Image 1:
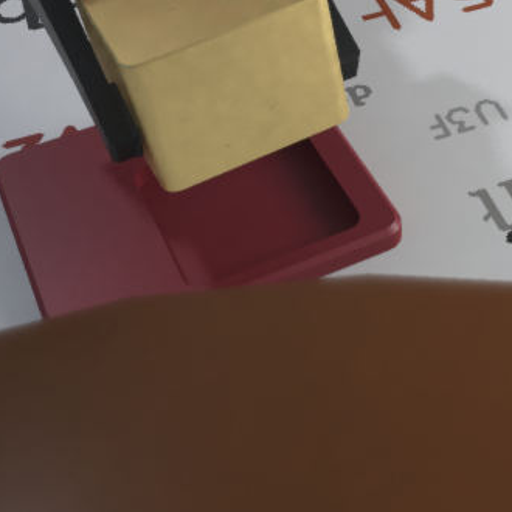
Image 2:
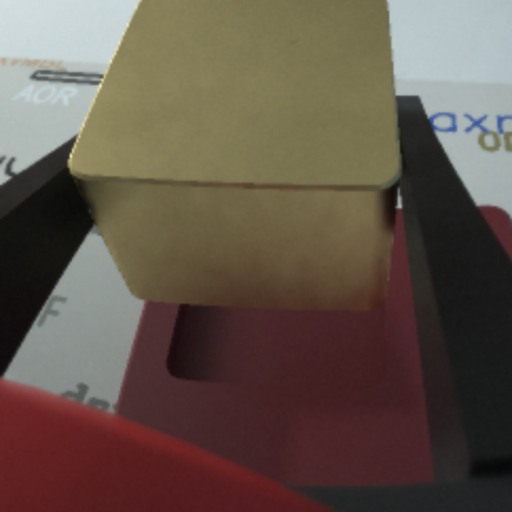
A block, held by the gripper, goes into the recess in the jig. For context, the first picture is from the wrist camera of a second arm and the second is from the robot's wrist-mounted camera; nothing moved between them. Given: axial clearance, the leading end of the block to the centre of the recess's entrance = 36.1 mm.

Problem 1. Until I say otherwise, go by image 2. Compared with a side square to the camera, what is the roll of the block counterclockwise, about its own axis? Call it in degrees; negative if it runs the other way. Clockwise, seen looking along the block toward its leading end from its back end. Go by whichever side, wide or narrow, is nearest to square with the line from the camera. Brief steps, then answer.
Across its leading end, its midline runs from (152, 198) to (380, 205)
Square to the camera, that would run from (149, 218) to (377, 186)
So it's rolled about 12° clockwise
Final answer: -12
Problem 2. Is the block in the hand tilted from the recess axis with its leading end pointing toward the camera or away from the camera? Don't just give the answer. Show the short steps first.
If it were straight, the block would be seen about 45° from end-on
It's seen about 38° from end-on
Its back end leans 45 - 38 = 7° toward the camera, so its leading end points away from the camera
Final answer: away
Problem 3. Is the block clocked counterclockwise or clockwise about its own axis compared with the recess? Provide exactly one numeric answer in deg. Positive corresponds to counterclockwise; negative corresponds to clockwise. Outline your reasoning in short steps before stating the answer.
Across its leading end, its midline runs from (152, 198) to (380, 205)
Matched to the recess, that would run from (152, 196) to (380, 207)
So it's rolled about 1° counterclockwise
Final answer: 1
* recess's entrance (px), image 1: (244, 196)
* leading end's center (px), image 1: (227, 107)
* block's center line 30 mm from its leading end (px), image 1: (201, 17)
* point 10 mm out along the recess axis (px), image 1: (240, 172)
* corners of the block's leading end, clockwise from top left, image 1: (111, 97), (276, 32), (352, 118), (169, 196)
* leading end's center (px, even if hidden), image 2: (263, 203)
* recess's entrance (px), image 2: (281, 295)
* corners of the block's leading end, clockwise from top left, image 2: (174, 118), (376, 122), (385, 309), (127, 297)
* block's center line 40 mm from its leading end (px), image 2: (244, 68)
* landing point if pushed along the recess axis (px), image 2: (281, 295)
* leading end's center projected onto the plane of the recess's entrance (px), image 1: (244, 196)
